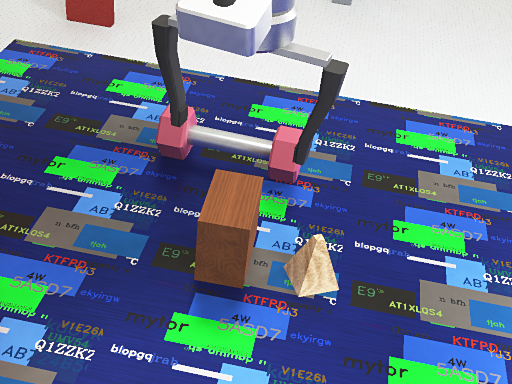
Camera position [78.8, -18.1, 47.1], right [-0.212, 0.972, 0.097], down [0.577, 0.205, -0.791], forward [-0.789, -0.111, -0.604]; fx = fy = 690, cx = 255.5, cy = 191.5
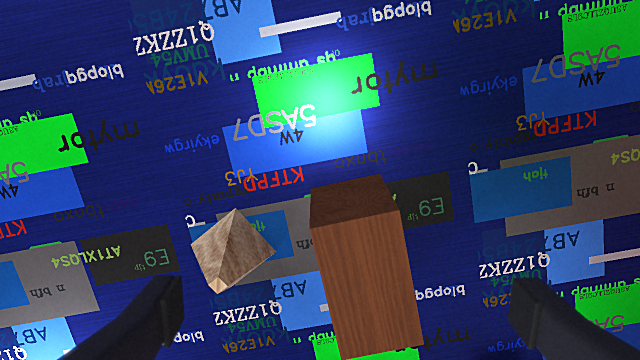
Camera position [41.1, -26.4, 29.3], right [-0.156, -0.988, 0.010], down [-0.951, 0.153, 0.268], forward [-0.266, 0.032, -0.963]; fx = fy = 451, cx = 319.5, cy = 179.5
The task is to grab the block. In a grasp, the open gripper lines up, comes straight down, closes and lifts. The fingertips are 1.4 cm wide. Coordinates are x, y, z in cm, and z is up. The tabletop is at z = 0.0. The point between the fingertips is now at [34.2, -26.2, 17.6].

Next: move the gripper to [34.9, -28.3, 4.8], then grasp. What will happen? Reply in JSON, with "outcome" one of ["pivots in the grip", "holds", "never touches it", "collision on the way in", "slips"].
{"outcome": "never touches it"}

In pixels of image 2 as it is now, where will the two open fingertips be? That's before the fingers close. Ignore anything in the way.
[280, 162] and [450, 164]
